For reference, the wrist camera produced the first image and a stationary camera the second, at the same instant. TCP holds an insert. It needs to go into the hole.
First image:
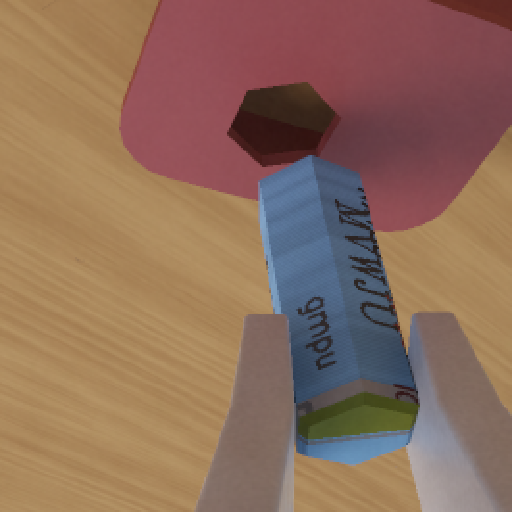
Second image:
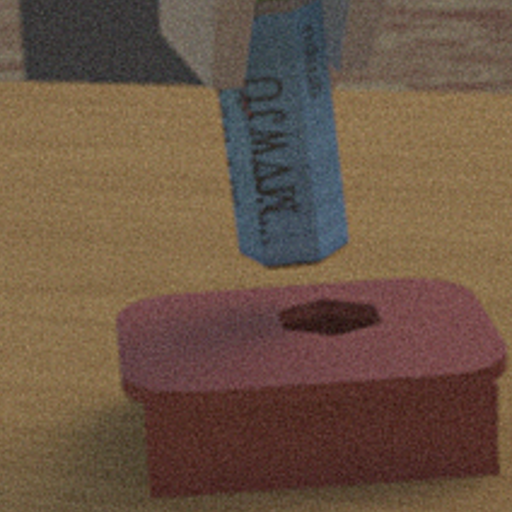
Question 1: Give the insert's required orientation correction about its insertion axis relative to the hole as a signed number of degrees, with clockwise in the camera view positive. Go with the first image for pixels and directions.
22°
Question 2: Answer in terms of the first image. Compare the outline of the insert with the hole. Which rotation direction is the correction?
Clockwise
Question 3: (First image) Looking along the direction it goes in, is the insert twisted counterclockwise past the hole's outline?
Yes.
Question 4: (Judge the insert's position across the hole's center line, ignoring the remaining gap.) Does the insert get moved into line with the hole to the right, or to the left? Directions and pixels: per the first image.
left
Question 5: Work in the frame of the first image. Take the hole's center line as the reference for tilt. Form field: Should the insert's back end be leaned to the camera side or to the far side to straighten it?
The back end should be leaned 2° to the camera side.
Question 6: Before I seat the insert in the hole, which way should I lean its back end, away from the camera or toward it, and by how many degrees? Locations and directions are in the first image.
Toward the camera, by 2 degrees.
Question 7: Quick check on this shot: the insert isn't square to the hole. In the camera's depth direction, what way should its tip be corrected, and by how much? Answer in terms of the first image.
Away from the camera, 2°
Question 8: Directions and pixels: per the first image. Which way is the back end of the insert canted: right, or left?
It's canted right.
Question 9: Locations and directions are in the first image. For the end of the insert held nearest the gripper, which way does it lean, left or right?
right
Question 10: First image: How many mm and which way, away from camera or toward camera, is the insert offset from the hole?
5.9 mm away from the camera.
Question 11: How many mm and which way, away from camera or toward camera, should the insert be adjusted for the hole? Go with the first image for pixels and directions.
5.9 mm toward the camera.
